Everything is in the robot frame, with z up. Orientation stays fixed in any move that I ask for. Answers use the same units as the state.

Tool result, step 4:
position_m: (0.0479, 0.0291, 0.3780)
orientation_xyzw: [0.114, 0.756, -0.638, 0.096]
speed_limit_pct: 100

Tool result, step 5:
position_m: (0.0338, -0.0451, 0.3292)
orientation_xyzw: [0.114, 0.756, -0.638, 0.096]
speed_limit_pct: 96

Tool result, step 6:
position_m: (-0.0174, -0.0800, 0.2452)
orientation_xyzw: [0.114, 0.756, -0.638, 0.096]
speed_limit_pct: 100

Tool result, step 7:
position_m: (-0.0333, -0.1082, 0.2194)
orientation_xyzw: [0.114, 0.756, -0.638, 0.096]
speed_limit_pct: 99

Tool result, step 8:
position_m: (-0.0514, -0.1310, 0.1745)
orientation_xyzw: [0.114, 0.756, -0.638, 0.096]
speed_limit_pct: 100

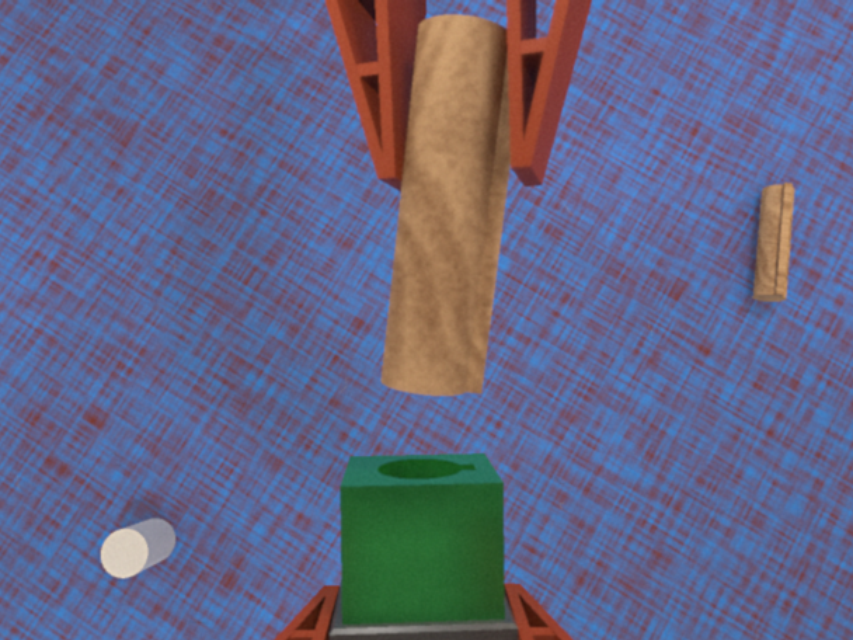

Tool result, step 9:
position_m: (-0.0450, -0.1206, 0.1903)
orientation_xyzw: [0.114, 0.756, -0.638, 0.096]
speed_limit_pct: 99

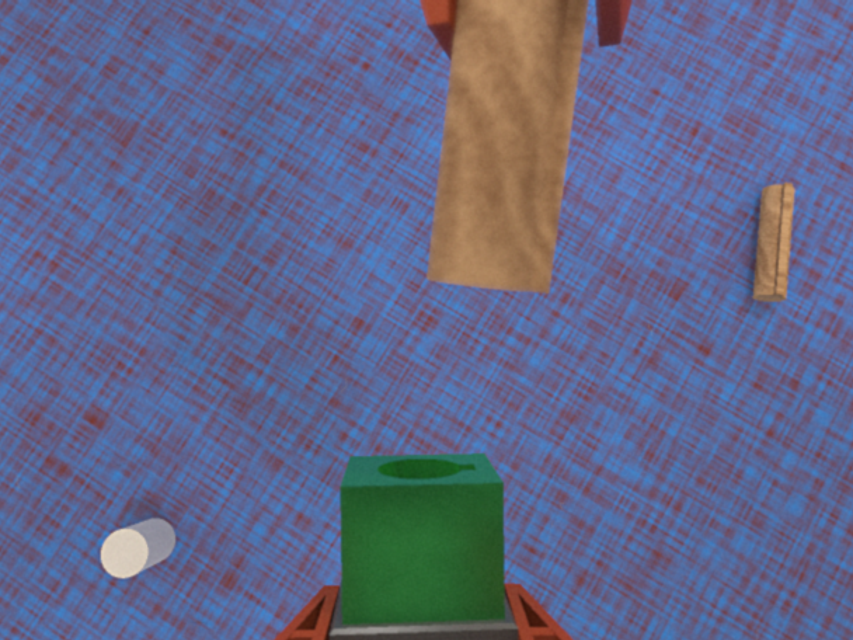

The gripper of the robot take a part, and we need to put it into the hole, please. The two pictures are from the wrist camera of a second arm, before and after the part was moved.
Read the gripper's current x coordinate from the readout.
-0.0450 m
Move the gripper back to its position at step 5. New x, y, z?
(0.0338, -0.0451, 0.3292)
